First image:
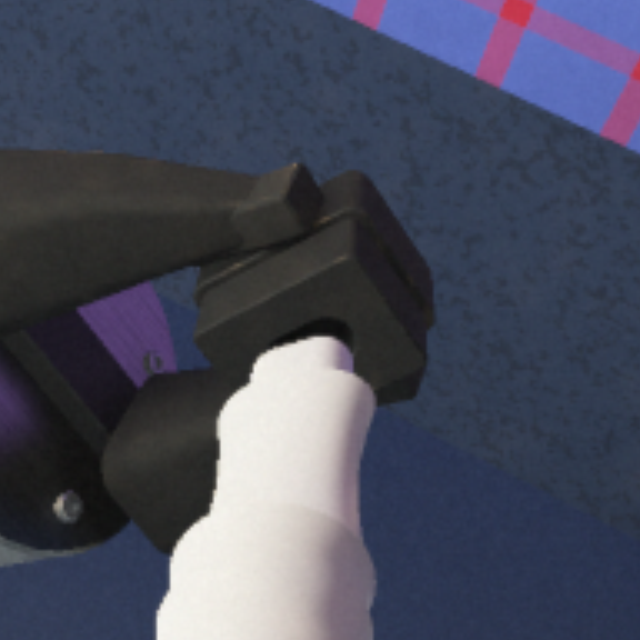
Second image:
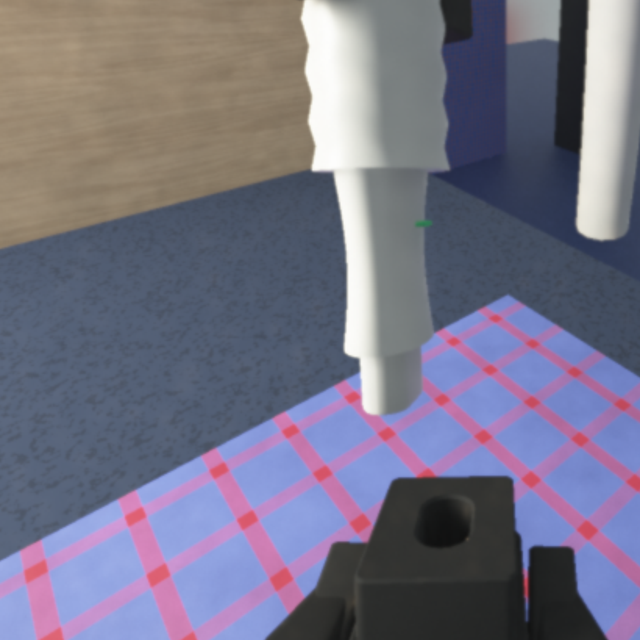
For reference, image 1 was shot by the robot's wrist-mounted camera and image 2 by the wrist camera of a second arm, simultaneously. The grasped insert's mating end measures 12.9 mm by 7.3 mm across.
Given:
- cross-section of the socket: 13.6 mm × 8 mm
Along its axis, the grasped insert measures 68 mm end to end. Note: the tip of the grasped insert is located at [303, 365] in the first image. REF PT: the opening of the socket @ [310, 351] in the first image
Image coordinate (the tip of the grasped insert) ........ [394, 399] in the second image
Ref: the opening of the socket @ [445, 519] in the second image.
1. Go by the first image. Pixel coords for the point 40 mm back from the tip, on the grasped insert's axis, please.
[268, 609]
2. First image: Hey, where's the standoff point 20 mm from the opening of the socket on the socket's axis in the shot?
[302, 441]
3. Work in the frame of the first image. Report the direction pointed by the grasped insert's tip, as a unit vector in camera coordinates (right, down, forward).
[0.01, -0.44, 0.90]
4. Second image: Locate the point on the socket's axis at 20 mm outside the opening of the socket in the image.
[443, 395]
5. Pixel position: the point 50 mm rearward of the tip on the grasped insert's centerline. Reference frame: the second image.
[378, 77]
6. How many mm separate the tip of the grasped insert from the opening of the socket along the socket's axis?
17.4 mm
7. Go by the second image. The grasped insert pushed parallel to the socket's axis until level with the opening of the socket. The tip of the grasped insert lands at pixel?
[397, 501]
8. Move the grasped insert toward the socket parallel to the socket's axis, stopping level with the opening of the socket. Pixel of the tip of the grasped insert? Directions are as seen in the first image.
[311, 291]
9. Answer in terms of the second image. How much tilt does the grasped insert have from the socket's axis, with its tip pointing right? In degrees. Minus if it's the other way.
1
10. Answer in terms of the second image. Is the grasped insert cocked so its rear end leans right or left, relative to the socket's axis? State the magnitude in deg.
left, 1°
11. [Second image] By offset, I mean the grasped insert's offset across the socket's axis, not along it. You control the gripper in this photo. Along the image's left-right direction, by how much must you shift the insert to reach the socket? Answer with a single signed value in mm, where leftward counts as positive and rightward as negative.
-7.6 mm
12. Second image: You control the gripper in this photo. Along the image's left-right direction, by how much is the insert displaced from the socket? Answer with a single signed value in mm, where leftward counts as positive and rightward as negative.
+7.6 mm
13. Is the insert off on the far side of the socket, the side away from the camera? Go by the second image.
Yes
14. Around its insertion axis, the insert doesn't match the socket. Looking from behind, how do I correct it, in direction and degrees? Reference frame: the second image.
Counter-clockwise by 11°
